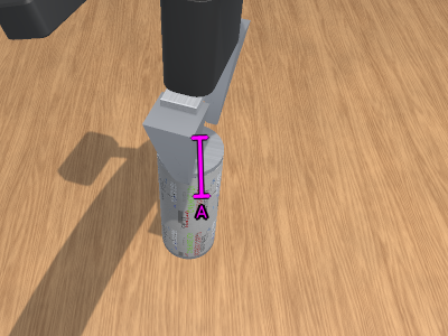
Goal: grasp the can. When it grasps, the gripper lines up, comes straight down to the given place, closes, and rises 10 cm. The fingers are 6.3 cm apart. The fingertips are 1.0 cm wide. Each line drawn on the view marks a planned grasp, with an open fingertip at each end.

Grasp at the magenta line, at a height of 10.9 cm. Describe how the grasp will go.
It's held firmly, and lifts cleanly.
